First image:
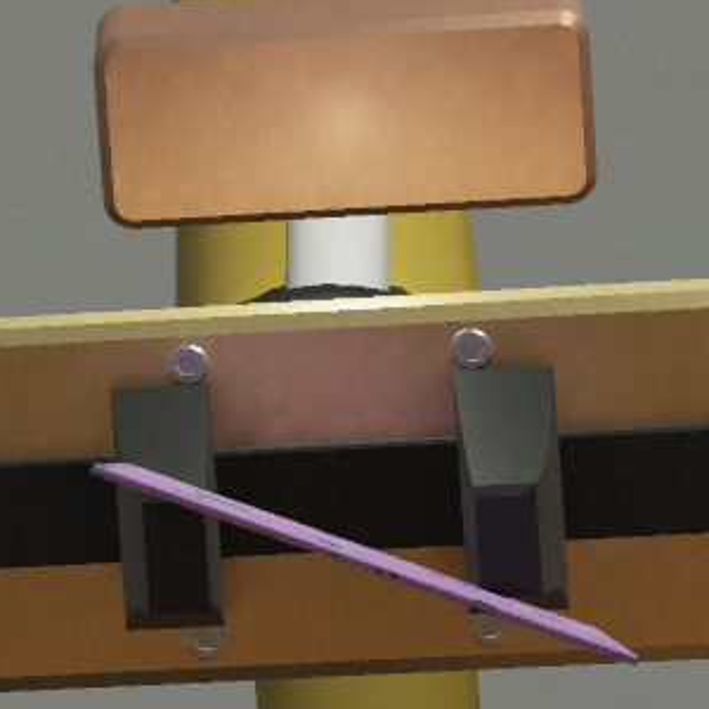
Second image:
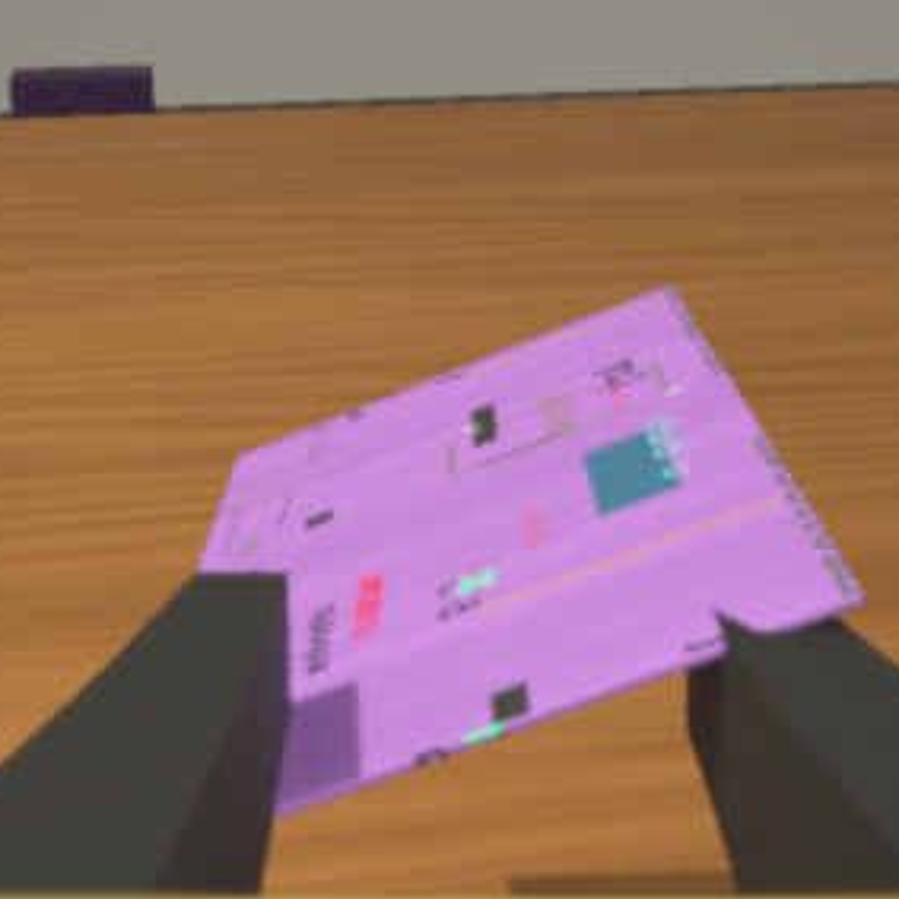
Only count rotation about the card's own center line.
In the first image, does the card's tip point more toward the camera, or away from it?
toward
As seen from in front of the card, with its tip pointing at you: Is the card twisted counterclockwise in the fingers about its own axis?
no
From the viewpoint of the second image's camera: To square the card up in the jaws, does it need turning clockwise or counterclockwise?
clockwise
